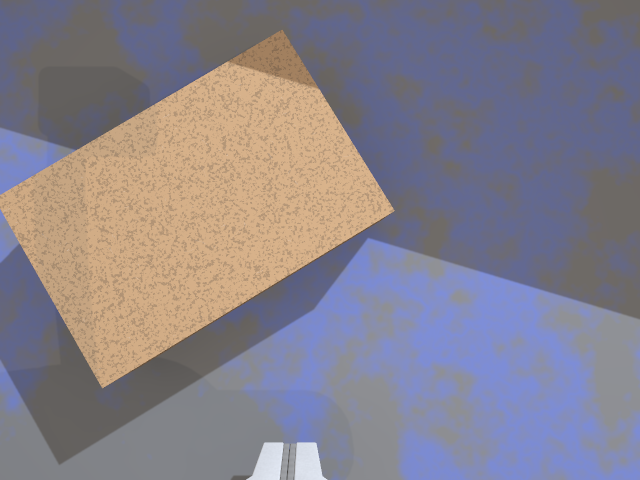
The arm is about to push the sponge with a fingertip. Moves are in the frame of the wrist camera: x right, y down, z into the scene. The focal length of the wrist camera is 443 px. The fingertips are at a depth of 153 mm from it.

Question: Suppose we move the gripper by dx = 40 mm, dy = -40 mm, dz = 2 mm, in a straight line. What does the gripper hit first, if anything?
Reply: Nothing
